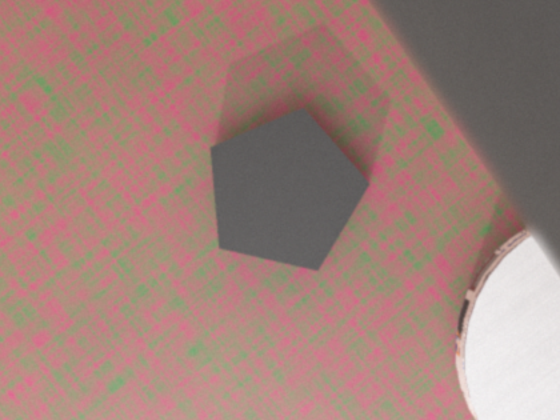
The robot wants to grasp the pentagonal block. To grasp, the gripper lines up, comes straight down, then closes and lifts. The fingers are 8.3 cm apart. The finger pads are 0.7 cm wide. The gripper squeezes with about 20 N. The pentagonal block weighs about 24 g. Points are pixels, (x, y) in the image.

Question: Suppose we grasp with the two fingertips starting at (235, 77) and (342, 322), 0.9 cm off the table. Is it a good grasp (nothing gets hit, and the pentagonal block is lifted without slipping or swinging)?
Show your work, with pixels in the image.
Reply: Way in: clear.
The fingers overlap it by 0.7 cm from their tips.
Width at the pads: 4.7 cm
Once gripped, the pads press on it head-on.
Weight: about 24 g
Center of mass: (285, 192), 0.3 cm horizontally from the middle of where it's gripped
The pads can hold that.
Answer: Yes
